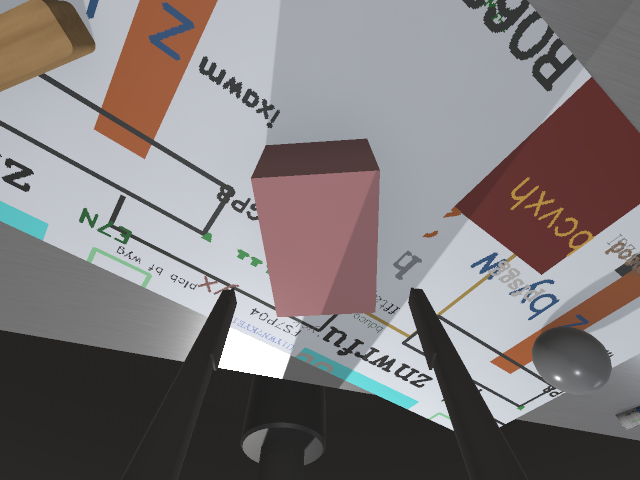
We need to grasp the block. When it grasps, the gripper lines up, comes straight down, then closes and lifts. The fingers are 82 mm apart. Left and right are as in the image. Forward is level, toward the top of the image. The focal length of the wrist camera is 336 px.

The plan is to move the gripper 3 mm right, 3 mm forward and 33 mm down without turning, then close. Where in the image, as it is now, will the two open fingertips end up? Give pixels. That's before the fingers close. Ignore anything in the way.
(253, 250) and (403, 249)

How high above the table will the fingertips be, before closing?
45 mm

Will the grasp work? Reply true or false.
true
